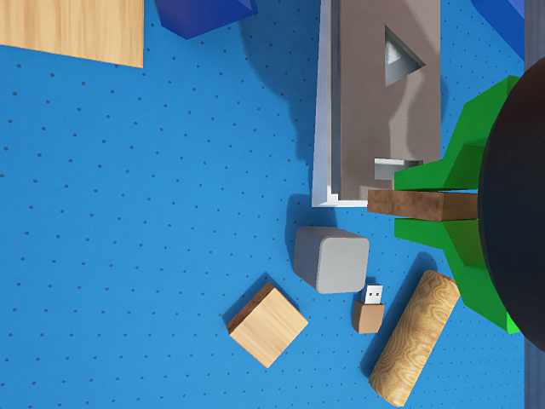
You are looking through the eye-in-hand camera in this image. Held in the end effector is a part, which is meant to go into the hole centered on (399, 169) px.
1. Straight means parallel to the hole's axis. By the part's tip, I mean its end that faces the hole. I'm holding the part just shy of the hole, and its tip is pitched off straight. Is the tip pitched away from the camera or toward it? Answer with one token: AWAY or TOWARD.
TOWARD

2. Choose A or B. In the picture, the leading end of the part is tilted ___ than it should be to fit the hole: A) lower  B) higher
B

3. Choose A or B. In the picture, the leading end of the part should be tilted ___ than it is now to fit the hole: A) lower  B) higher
A

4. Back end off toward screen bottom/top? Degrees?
Toward screen bottom, 5°

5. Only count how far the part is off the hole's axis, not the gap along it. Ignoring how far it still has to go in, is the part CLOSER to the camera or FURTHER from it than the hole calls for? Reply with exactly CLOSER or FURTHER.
CLOSER

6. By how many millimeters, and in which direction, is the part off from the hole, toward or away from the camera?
19.9 mm toward the camera

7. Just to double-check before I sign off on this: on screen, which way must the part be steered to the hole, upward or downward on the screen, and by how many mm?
Upward, 14.7 mm
